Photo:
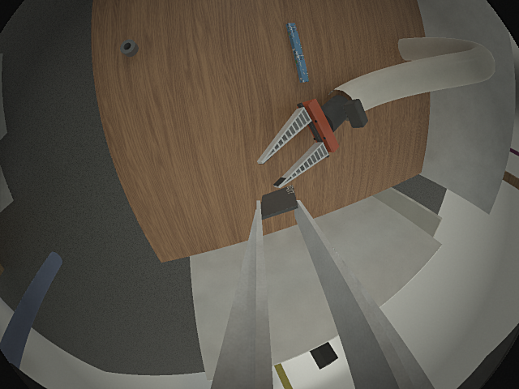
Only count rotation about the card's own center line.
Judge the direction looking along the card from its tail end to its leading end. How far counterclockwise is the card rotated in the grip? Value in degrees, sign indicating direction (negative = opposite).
24
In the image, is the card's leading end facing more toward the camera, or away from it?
Away
